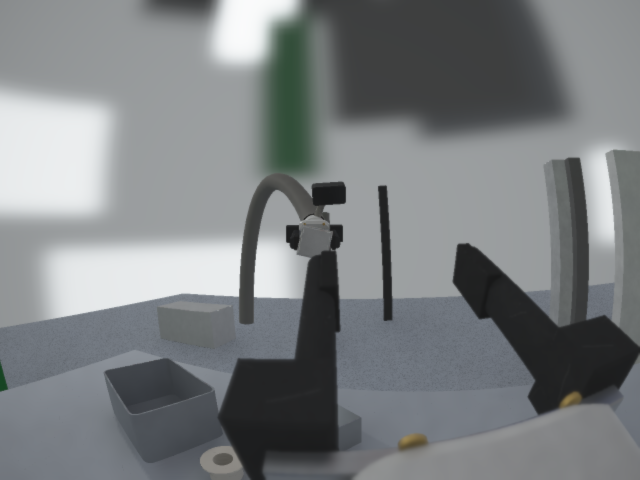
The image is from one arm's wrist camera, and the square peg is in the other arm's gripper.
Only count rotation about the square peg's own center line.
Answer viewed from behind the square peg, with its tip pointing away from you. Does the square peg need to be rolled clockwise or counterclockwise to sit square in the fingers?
Clockwise
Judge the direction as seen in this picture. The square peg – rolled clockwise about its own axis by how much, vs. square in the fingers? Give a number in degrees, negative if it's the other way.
14
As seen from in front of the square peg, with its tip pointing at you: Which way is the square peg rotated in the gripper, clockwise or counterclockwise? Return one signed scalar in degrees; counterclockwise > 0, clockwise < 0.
-14
